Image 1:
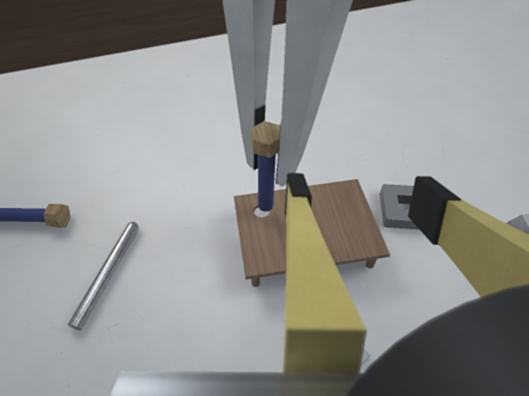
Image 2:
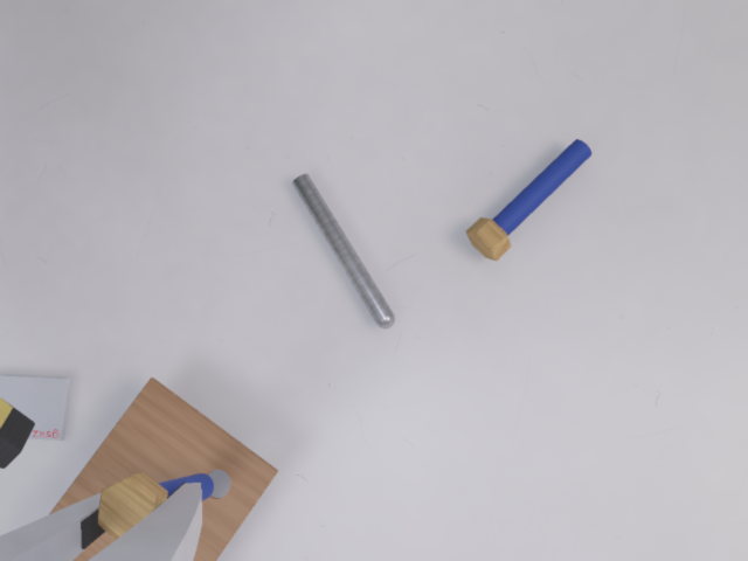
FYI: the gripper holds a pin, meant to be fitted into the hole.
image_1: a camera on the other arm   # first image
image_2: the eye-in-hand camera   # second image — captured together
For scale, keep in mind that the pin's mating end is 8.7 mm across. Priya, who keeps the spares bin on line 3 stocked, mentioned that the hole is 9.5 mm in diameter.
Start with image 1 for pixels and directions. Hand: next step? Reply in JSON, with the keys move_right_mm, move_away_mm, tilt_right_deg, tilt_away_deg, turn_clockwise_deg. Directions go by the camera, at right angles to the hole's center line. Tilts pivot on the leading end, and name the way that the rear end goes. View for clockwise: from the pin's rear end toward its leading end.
{"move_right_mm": -2.3, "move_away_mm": 2.2, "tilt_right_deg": -2, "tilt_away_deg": 1, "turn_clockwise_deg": 0}
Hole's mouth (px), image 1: (261, 210)
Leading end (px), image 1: (265, 205)
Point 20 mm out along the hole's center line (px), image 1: (261, 188)
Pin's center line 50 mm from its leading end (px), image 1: (267, 141)
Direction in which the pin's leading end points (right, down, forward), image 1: [-0.01, 0.61, 0.80]
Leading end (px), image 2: (200, 486)
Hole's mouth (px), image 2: (216, 484)
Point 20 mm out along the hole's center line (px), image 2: (199, 490)
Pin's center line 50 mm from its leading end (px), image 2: (135, 506)
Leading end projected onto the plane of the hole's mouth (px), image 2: (207, 484)
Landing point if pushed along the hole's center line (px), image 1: (265, 213)
